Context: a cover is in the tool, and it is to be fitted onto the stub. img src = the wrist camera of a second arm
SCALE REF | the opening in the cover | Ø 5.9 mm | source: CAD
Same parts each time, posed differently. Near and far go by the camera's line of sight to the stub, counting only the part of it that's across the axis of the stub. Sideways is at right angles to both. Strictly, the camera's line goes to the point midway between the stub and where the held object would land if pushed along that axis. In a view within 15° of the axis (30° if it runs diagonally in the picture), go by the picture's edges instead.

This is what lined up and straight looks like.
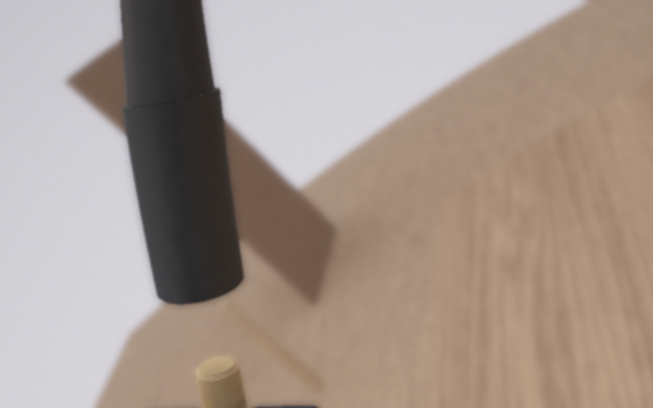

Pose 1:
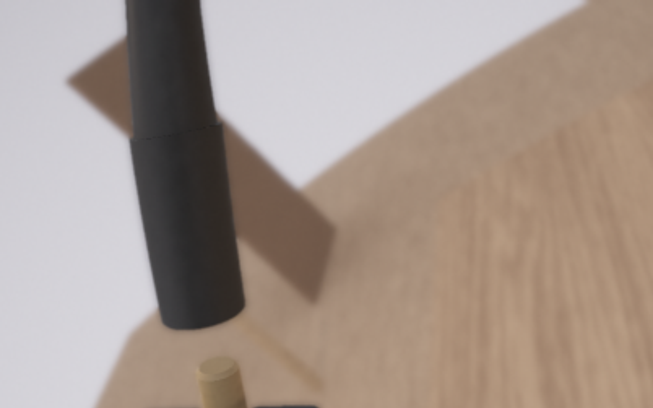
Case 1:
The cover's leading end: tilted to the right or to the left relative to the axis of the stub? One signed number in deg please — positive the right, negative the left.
-1
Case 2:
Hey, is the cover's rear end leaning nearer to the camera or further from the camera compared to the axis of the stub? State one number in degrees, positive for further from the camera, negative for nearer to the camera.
3
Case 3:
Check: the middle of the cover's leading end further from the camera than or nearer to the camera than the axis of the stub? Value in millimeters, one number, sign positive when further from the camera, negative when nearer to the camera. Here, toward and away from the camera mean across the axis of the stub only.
1

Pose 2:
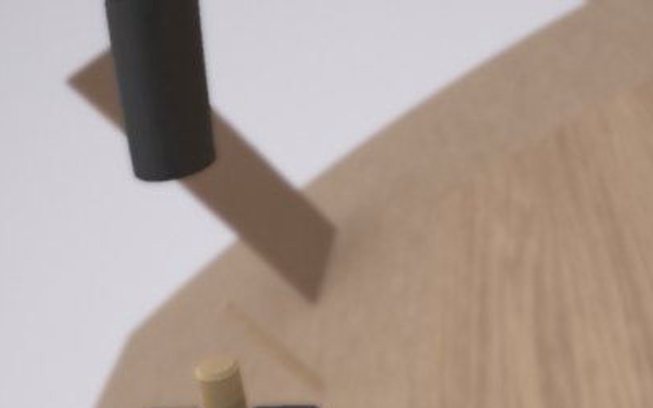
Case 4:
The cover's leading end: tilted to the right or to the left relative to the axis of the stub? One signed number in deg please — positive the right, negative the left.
1
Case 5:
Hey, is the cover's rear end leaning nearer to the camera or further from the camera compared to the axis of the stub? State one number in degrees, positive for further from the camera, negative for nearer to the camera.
-9
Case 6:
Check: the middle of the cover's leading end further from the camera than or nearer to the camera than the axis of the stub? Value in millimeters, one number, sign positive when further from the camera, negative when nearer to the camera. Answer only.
11

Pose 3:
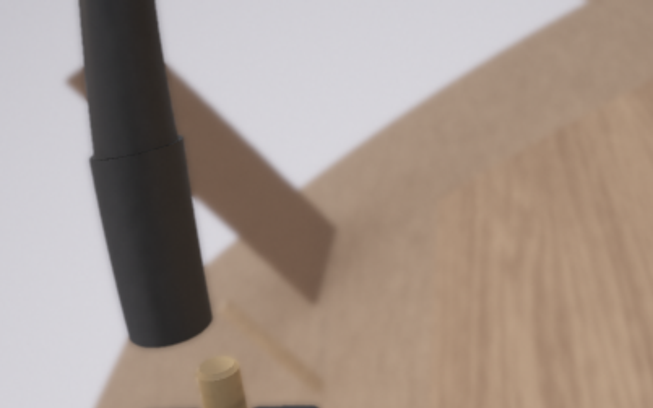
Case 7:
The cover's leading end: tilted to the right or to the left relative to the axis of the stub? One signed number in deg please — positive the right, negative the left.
0
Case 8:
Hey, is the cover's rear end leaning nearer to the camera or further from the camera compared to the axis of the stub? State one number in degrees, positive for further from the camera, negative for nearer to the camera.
0
